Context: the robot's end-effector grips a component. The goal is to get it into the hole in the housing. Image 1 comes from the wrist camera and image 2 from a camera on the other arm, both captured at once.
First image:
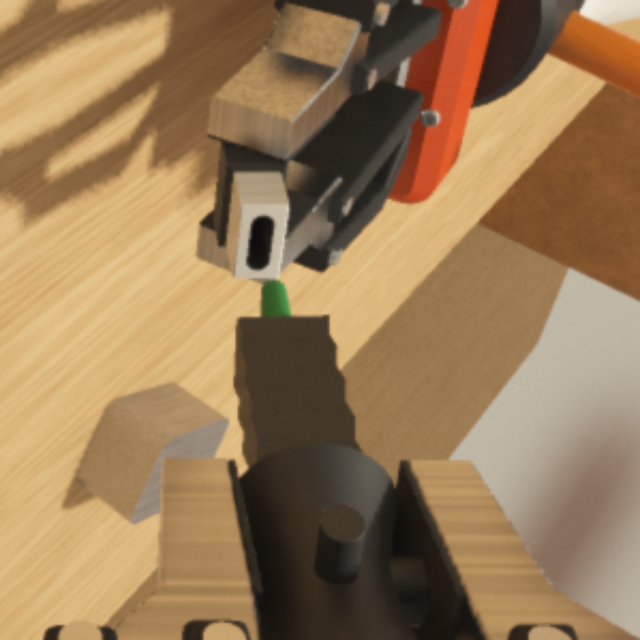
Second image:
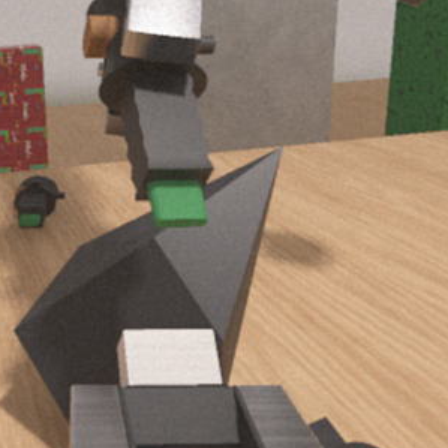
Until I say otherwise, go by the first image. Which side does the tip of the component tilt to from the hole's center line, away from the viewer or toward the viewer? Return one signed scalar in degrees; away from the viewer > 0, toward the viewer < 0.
-2

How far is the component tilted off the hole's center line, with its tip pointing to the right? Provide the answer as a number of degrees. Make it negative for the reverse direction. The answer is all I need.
1

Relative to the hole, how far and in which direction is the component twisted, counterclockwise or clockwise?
It's twisted 4° counterclockwise.

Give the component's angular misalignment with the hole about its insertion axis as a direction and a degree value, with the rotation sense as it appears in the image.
anticlockwise 4 deg

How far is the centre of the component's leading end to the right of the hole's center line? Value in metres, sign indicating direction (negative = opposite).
0.000

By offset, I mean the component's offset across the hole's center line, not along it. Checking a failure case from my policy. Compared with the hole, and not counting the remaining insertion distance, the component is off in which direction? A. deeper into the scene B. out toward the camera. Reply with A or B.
B

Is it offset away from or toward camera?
Toward
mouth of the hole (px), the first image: [260, 243]
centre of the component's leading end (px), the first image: [271, 307]
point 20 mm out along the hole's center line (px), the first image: [275, 310]
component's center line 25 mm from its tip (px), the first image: [293, 422]
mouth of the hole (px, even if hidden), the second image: [163, 337]
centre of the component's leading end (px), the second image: [181, 223]
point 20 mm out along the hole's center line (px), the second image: [152, 251]
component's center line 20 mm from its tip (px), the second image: [166, 153]
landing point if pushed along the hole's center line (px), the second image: [200, 341]
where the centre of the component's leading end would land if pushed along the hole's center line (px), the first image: [250, 208]
